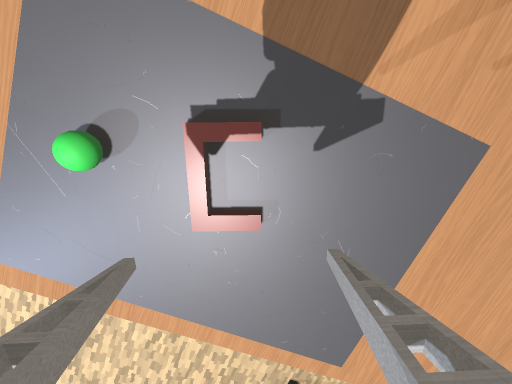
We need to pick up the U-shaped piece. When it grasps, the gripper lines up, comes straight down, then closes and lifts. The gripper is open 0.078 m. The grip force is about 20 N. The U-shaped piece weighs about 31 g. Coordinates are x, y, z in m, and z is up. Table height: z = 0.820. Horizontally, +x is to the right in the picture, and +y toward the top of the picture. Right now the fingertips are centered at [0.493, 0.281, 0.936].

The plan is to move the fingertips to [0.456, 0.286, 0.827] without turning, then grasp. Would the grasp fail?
No
